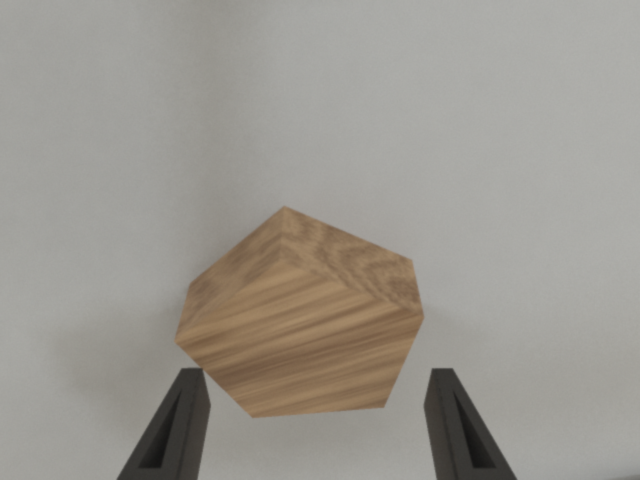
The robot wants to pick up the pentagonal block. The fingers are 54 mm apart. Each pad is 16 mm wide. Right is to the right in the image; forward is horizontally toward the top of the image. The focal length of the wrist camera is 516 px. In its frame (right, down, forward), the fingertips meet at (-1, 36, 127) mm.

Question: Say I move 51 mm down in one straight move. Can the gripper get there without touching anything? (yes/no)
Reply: no

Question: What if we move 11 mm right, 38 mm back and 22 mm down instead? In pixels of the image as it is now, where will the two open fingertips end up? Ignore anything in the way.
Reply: (267, 397) and (433, 397)

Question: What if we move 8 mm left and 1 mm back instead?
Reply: (174, 389) and (393, 389)
